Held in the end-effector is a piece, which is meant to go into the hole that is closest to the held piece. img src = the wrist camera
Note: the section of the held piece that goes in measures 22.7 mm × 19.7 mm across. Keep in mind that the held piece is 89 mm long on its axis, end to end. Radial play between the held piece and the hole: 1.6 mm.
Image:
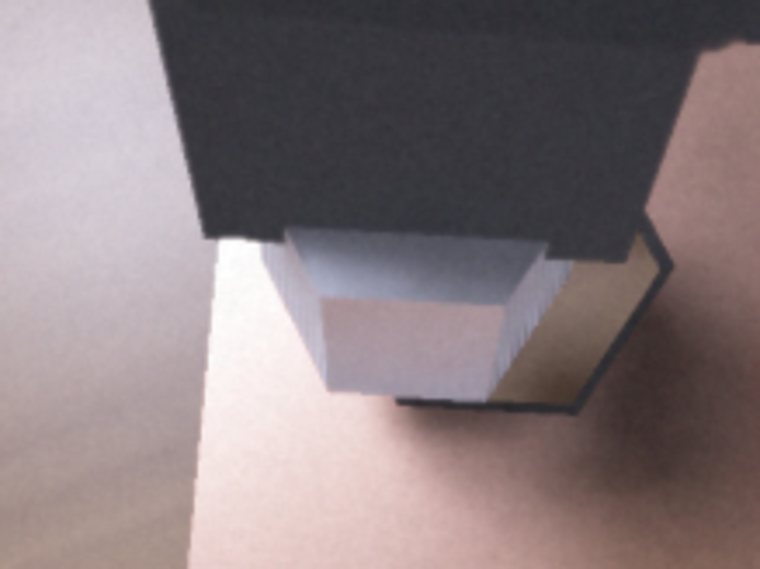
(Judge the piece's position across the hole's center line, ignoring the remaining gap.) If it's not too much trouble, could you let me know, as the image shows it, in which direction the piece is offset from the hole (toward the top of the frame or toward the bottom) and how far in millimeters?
Toward the bottom of the frame, 3.7 mm
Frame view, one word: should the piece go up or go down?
up
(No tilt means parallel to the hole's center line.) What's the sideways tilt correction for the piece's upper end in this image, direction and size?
Left, 8°
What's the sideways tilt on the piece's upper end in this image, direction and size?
Right, 8°
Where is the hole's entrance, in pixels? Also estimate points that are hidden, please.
(496, 258)
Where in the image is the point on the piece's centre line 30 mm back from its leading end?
(424, 99)
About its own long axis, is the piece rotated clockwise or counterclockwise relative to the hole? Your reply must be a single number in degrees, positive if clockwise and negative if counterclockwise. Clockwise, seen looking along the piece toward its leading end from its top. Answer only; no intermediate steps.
-2
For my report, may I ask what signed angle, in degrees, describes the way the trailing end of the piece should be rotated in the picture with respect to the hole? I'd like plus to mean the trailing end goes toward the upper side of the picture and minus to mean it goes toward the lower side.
-9°
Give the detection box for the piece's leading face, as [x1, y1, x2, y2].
[276, 156, 550, 398]
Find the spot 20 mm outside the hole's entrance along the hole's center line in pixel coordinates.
(473, 198)
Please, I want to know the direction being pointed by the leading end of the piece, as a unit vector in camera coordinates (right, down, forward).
[-0.04, 0.36, 0.93]
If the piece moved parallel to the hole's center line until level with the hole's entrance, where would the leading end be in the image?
(432, 304)
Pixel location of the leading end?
(414, 274)
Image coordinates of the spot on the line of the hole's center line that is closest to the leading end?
(483, 223)
